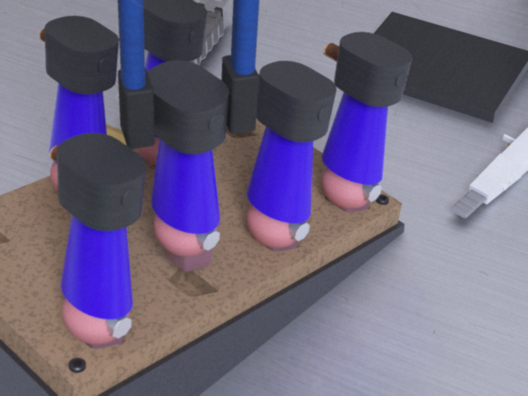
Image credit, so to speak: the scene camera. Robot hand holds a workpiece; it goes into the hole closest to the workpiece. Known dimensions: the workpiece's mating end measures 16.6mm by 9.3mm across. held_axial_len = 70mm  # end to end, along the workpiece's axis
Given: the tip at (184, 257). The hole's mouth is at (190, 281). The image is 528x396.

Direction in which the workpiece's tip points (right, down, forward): [-0.06, 0.74, 0.67]
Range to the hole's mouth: 34.2 cm
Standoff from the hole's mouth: 5 mm
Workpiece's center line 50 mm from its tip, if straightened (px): (197, 128)
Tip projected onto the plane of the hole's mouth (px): (183, 269)
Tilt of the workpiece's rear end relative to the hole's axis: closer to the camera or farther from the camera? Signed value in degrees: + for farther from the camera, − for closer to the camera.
-7
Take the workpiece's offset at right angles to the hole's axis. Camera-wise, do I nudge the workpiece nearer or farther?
nearer
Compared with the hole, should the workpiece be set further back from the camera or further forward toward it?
Further forward
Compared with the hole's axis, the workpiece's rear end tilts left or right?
Left
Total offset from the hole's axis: 6 mm
